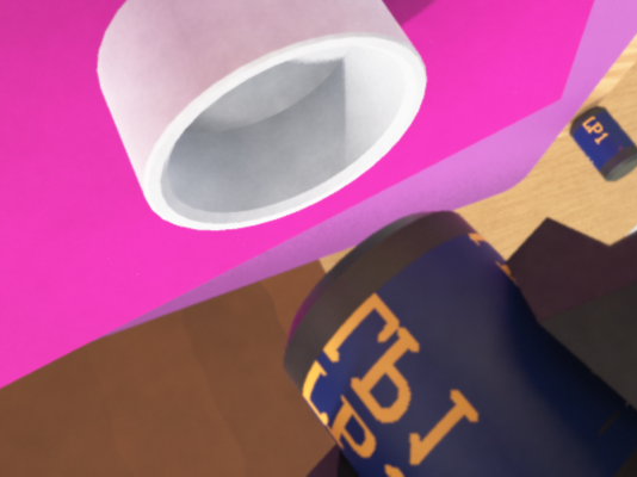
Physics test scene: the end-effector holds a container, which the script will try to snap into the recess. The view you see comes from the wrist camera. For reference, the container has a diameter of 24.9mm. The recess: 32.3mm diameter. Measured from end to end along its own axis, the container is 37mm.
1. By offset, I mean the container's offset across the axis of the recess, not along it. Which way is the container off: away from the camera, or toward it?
toward
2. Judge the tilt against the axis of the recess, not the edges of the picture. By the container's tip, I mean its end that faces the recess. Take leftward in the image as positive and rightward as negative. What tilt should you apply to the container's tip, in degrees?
-11°
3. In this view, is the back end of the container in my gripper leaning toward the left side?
No
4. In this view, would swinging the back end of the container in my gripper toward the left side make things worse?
No
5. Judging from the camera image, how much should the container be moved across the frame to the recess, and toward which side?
1 mm toward the right
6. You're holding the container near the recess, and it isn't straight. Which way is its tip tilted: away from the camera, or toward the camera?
away
